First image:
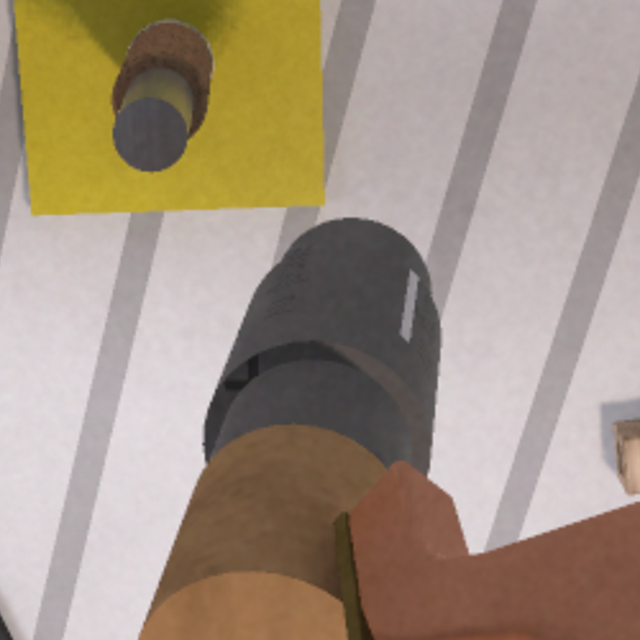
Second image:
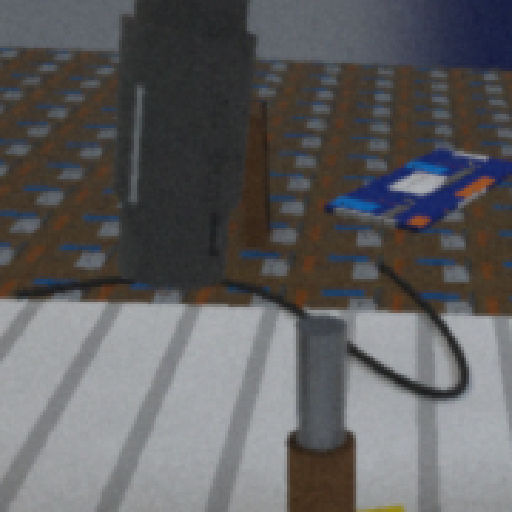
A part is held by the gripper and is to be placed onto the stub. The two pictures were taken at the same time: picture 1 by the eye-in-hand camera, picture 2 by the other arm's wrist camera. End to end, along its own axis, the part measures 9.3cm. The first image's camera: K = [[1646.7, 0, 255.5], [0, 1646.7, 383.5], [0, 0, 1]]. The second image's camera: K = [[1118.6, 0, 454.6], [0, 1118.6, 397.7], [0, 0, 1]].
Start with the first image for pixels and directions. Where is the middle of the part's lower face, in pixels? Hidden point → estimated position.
(353, 292)
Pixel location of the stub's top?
(150, 135)
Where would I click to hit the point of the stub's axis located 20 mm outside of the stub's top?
(141, 167)
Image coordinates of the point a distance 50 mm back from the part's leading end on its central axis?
(314, 455)
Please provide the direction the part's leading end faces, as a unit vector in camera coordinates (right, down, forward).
[0.14, -0.40, 0.91]
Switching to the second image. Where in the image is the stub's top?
(320, 324)
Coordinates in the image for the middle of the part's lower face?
(170, 273)
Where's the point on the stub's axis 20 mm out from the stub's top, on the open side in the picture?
(320, 226)
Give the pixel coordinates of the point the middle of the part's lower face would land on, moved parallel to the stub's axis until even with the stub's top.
(172, 292)
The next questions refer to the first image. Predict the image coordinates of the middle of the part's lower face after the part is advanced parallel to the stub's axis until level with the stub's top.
(351, 283)
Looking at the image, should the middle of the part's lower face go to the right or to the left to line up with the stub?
left
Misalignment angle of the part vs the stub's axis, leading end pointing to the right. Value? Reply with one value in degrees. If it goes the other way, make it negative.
8
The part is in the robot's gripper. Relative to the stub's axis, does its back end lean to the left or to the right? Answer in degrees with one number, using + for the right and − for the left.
-8
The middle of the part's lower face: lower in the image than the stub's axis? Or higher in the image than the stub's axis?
lower
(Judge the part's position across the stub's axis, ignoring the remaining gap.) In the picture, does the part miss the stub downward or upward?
It misses downward in the picture.
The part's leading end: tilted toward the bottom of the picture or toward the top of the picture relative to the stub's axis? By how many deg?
up, 4°
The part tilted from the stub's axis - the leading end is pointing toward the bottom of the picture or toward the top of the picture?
up
